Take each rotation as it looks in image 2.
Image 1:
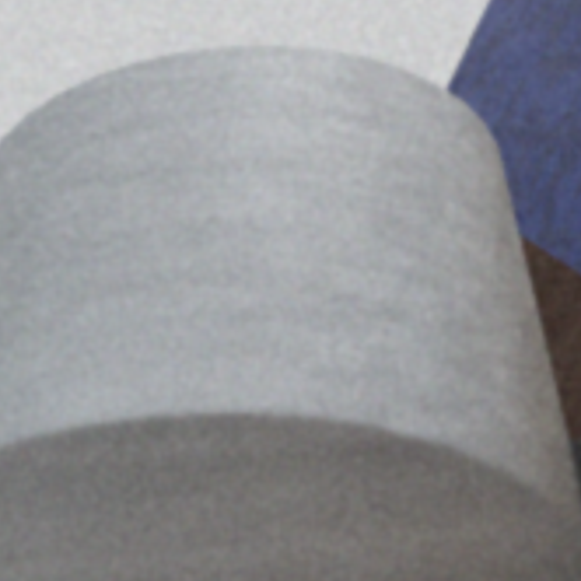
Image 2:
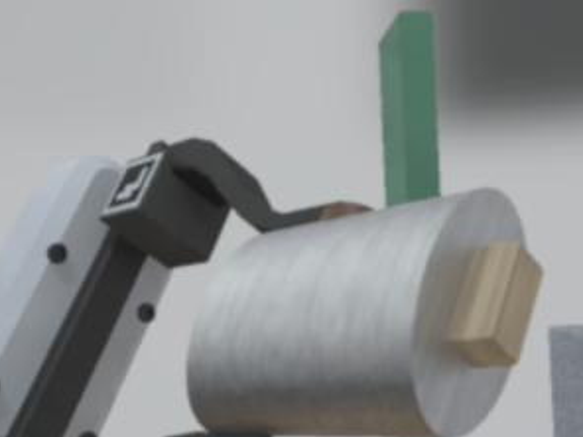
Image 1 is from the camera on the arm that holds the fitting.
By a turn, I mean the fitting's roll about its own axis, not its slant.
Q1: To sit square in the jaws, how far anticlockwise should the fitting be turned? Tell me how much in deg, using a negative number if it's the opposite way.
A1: 4.4
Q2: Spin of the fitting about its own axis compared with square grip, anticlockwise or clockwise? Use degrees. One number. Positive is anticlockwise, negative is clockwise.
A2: -4.4
